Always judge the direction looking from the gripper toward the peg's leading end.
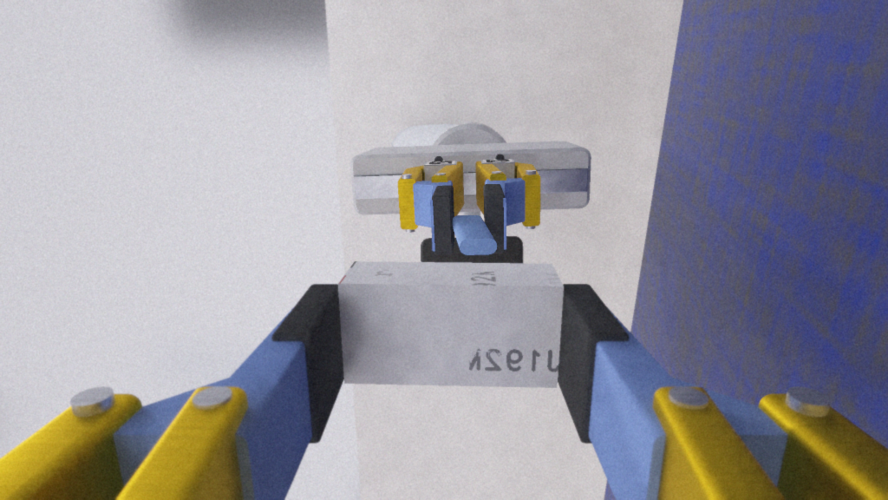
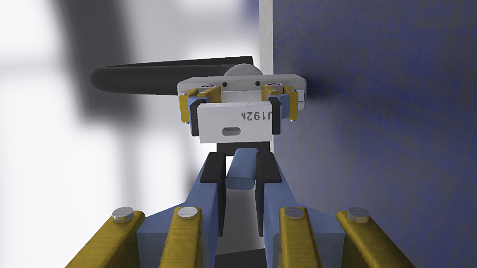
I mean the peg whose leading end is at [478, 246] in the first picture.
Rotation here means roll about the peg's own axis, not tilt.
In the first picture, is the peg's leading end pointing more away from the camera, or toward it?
Toward
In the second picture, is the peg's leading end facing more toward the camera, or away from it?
Away
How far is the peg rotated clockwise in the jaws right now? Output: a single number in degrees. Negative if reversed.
-2
